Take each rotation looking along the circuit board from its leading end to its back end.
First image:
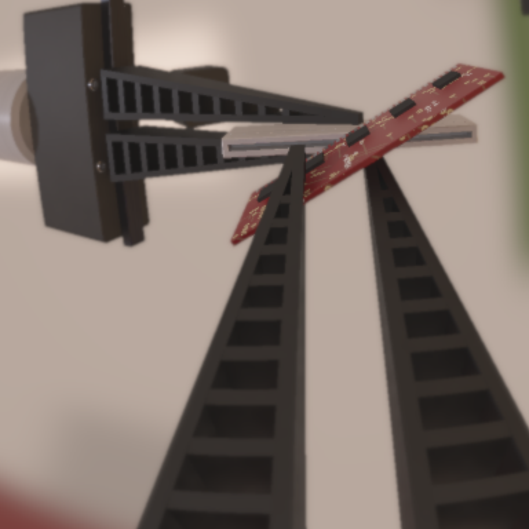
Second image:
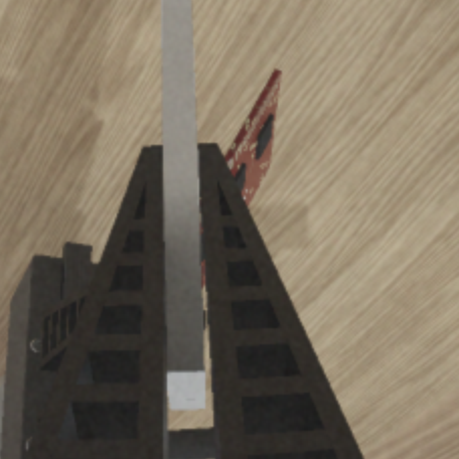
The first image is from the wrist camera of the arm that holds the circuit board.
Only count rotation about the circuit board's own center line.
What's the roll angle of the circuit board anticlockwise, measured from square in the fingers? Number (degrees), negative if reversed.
-29
